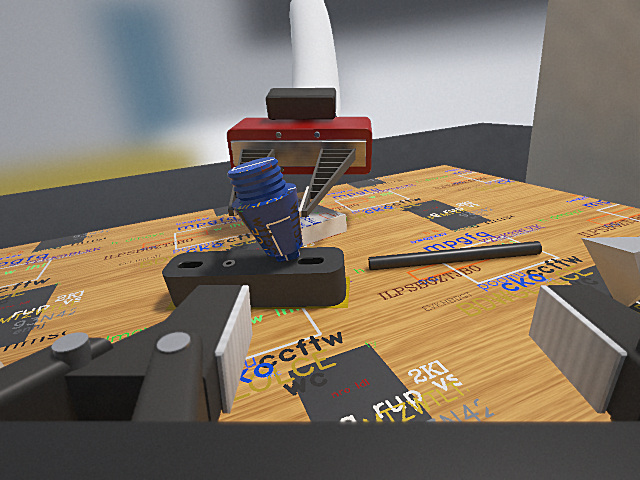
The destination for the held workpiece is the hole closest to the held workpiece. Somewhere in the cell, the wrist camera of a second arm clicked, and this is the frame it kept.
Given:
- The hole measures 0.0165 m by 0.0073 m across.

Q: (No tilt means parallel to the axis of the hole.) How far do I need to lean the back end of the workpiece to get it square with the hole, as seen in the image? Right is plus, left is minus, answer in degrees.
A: 10.8°
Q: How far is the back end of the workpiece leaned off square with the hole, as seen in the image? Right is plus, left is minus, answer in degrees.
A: -10.8°
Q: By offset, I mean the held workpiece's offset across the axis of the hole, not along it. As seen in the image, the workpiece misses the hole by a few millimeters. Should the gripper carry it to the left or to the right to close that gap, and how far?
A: To the right, 13.5 mm
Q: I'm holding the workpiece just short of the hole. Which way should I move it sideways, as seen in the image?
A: Right.
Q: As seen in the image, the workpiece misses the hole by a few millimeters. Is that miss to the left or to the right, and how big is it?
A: To the left, 13.5 mm
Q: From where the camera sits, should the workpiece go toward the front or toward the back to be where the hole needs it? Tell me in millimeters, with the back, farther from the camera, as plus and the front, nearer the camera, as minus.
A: -5.3 mm
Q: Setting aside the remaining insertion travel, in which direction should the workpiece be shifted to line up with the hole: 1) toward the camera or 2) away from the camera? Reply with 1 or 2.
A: 1
